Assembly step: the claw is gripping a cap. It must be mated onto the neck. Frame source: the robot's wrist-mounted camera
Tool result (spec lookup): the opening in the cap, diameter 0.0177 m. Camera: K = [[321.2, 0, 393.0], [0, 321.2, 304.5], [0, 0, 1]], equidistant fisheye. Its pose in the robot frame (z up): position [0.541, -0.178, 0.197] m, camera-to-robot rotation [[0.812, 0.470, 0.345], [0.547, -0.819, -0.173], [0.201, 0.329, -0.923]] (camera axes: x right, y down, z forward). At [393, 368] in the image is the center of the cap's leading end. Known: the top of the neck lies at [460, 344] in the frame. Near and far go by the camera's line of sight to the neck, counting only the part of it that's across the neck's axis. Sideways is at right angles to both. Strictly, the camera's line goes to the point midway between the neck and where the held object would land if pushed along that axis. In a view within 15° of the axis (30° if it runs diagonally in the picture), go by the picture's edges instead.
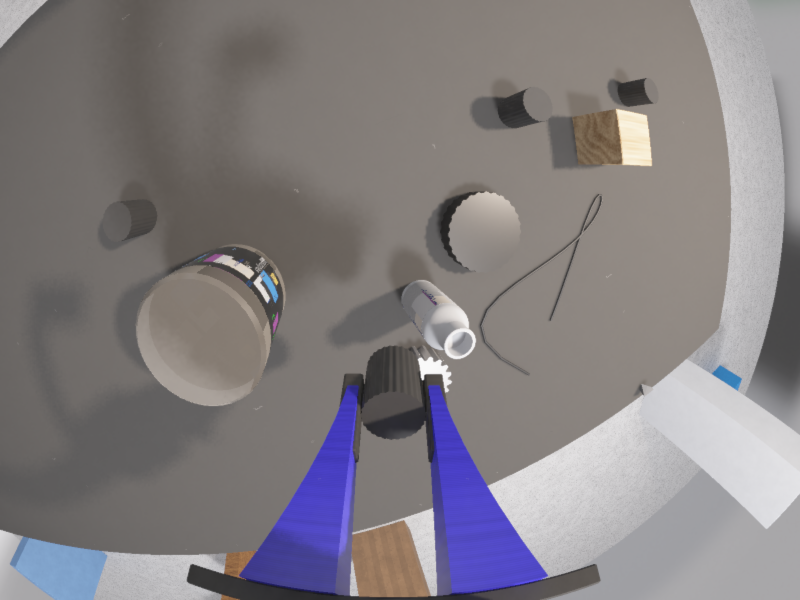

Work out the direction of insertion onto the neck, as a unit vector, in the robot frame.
[0.00, 0.00, -1.00]
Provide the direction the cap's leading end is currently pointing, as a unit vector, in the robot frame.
[0.15, 0.14, -0.98]
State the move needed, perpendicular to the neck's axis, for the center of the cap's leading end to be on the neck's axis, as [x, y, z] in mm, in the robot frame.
[26.4, 22.4, 0.0]
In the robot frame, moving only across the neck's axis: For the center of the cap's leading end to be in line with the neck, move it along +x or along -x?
+x
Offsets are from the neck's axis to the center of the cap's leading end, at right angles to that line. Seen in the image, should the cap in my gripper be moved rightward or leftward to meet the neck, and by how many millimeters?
Rightward, 31.5 mm
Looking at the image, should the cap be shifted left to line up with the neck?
No
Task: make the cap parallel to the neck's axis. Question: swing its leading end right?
no
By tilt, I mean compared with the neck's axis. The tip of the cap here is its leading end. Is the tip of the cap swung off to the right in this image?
Yes.
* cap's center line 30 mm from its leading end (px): [393, 413]
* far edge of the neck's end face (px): [466, 355]
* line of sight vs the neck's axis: 35.4°
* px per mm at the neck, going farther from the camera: 1.7
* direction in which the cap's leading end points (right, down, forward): [0.00, -0.37, 0.93]
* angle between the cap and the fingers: 12.2°
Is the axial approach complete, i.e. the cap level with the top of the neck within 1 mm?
no
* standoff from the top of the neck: 8.6 mm
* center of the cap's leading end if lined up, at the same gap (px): [467, 352]
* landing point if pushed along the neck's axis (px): [389, 358]
